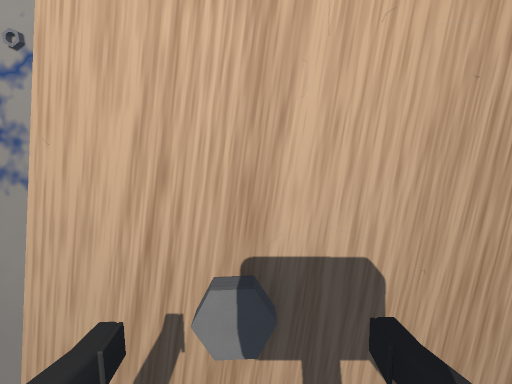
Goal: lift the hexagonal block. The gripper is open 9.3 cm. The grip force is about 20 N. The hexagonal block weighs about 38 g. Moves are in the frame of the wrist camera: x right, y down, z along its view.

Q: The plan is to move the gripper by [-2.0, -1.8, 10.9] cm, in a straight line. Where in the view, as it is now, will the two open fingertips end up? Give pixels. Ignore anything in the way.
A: [154, 245] and [288, 243]

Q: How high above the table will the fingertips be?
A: -0.7 cm

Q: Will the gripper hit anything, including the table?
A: Yes

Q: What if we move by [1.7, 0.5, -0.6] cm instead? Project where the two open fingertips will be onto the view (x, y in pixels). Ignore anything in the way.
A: [166, 358] and [422, 353]

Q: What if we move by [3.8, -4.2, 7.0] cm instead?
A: [234, 214] and [395, 212]

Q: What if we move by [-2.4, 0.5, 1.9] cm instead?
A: [85, 332] and [299, 328]

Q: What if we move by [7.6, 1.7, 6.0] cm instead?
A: [303, 323] and [471, 320]
